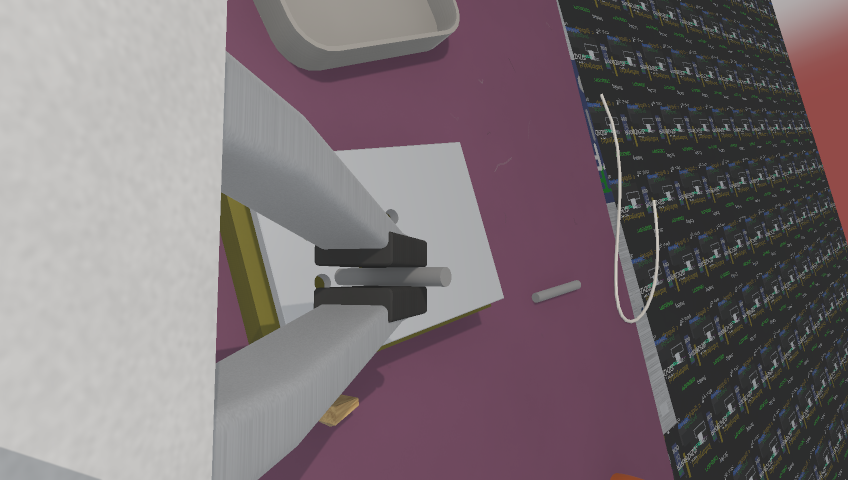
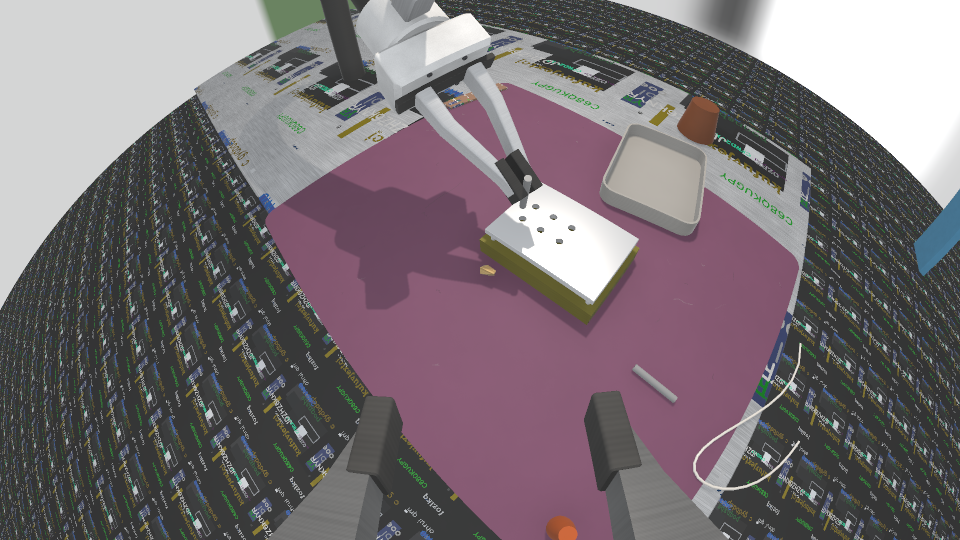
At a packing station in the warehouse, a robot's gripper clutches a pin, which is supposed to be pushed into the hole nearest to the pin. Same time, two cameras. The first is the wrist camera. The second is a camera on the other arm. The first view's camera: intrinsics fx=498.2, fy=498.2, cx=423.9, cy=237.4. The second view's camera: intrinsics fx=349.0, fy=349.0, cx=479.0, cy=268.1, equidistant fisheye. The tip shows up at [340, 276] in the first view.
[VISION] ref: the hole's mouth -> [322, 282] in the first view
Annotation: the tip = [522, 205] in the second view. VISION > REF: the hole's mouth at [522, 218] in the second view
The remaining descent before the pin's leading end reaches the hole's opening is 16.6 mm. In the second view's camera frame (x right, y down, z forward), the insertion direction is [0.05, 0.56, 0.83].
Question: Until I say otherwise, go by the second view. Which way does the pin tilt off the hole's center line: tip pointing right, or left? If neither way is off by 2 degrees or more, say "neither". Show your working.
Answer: Tip at [522, 205]
30 mm back along its center line: [525, 189]
If it were straight, that would be at [524, 181]
The difference has a component of 2.3 px right
At about 1.21 px/mm, that's 2.3 / 1.21 = 1.9 mm
Its back end leans asin(1.9 / 30) = 4° that way, so its tip points left
Answer: left
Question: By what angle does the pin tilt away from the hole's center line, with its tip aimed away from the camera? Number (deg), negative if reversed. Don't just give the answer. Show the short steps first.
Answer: If it were straight, the pin would be seen about 44° from end-on
It's seen about 28° from end-on
Its back end leans 44 - 28 = 16° towards the camera, so its tip points away from the camera
Answer: 16
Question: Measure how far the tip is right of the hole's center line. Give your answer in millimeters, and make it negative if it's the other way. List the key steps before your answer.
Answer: Tip at [522, 205], hole at [522, 218]
Gap along the axis ≈ 16.6 mm
Pushed straight in, it lands at [521, 218]
Its miss has a component of 0.7 px left
Scale that way ≈ 1.07 px/mm
Offset = 0.7 / 1.07 = 0.7 mm
Answer: -0.7
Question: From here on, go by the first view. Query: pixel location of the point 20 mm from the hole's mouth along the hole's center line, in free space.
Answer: [347, 275]
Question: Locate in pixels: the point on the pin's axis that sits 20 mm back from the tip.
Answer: [381, 276]
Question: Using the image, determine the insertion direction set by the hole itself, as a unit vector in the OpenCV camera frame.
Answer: [-0.61, 0.21, 0.77]
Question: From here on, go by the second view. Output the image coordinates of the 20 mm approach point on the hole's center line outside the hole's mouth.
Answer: [523, 203]
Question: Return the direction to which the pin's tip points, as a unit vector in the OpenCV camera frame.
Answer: [0.02, 0.29, 0.96]
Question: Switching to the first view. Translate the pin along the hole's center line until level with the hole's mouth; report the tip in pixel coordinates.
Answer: [320, 283]
